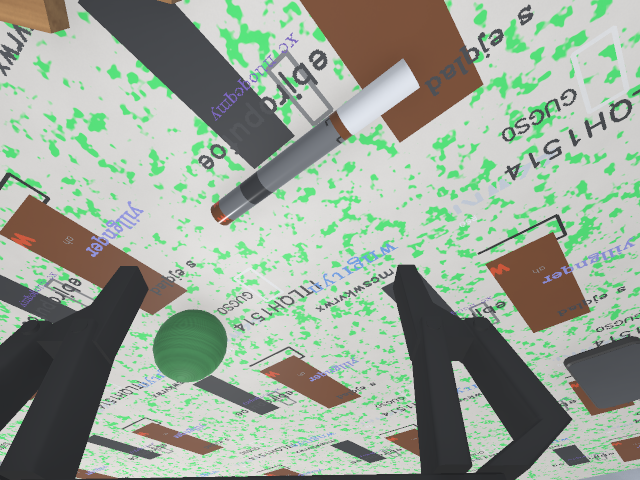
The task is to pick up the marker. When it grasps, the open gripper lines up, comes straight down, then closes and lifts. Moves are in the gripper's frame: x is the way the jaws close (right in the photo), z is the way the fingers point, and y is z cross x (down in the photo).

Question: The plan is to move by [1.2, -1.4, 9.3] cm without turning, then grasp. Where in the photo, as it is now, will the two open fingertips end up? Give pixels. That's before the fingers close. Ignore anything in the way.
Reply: [219, 141] and [390, 141]

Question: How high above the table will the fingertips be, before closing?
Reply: 0.4 cm

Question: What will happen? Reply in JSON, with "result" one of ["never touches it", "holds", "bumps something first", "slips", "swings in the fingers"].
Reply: {"result": "holds"}

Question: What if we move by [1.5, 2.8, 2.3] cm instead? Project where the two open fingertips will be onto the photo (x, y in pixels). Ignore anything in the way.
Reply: [211, 283] and [408, 282]

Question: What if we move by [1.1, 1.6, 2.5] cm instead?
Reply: [197, 262] and [402, 261]
